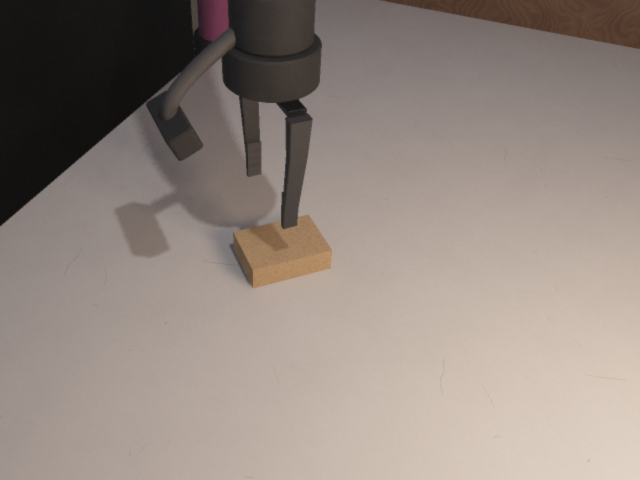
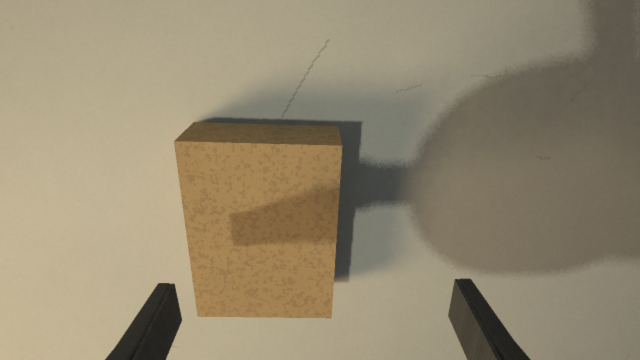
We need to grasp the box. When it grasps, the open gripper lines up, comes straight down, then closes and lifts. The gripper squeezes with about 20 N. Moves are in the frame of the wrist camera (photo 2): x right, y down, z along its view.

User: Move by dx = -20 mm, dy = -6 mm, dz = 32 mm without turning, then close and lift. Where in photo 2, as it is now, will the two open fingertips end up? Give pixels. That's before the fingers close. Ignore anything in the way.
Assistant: (158, 260) and (373, 257)

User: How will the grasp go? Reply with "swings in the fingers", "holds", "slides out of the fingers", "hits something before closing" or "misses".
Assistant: misses
